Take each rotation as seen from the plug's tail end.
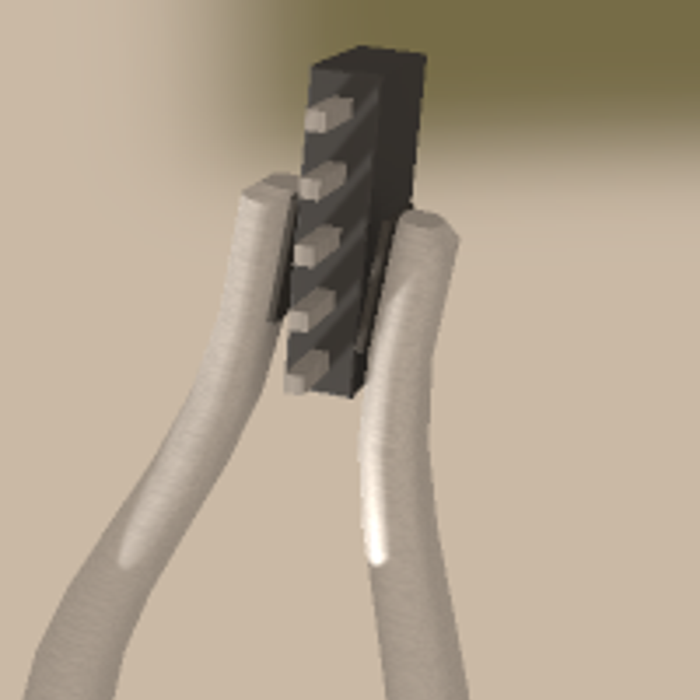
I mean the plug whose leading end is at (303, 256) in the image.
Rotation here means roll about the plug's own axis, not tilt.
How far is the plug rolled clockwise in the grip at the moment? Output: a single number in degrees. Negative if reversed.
7
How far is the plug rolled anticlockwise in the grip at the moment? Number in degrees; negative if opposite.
-7
